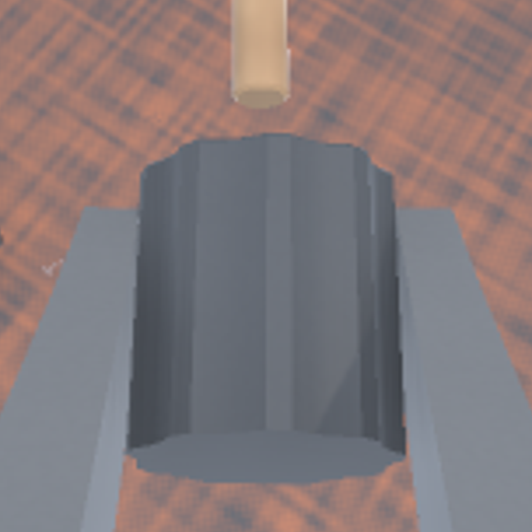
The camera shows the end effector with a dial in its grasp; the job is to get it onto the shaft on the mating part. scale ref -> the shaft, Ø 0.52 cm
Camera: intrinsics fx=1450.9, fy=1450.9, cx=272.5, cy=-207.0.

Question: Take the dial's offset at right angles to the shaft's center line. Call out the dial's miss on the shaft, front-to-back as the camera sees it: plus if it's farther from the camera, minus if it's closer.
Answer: -4.0 mm
